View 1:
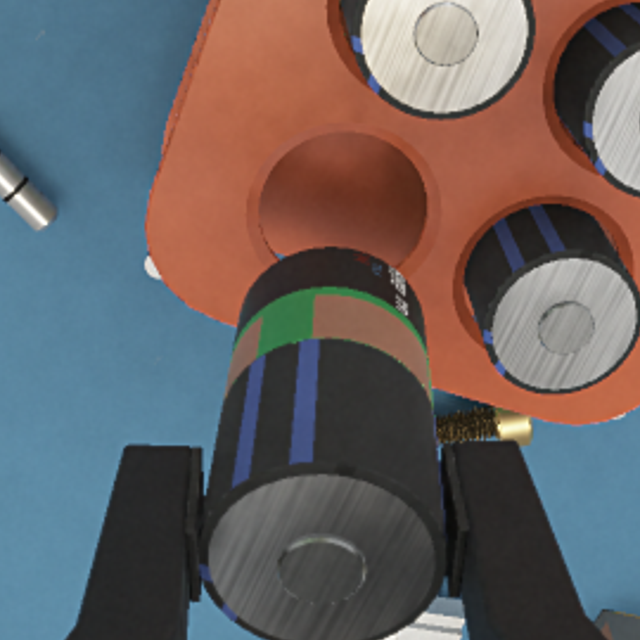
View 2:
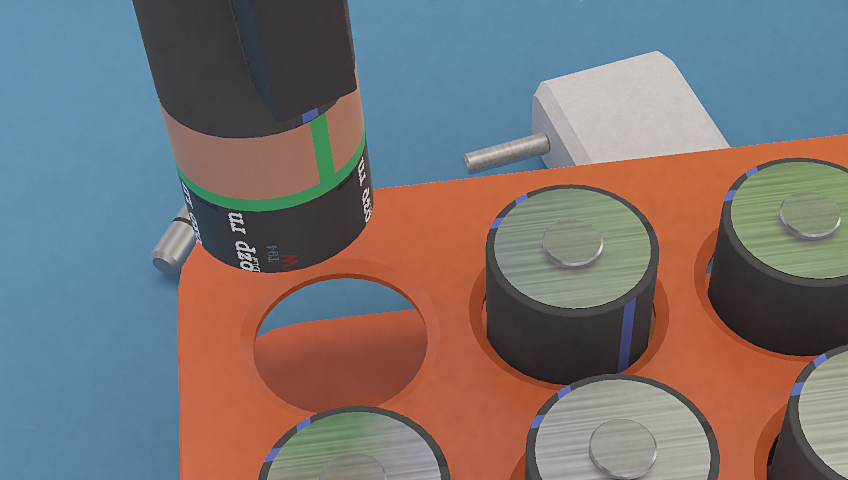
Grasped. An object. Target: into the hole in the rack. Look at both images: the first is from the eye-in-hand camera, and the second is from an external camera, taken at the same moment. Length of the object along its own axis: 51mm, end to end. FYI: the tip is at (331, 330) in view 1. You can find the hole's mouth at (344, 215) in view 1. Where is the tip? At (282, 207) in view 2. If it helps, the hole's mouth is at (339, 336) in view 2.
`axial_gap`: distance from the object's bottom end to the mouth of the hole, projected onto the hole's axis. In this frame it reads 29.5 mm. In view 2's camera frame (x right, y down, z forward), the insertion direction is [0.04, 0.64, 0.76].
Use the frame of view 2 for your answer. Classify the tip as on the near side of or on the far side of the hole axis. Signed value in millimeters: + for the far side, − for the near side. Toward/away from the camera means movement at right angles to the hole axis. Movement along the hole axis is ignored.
2.0
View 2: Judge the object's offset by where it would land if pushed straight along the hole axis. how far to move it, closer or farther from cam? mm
closer, 2.0 mm
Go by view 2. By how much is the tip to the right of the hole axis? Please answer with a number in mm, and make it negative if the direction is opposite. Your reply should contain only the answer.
-5.4
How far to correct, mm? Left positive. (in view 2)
-5.4 mm
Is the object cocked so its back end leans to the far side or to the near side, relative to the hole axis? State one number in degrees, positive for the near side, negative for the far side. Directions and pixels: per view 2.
-4
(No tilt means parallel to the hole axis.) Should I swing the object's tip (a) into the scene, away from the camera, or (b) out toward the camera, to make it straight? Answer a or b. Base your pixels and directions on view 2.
a
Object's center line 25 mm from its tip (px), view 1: (327, 430)
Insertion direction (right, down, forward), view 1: [0.00, -0.40, 0.92]
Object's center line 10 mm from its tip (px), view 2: (272, 155)
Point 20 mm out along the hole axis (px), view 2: (328, 254)
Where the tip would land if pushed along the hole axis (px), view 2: (303, 331)
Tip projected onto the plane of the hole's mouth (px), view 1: (322, 241)
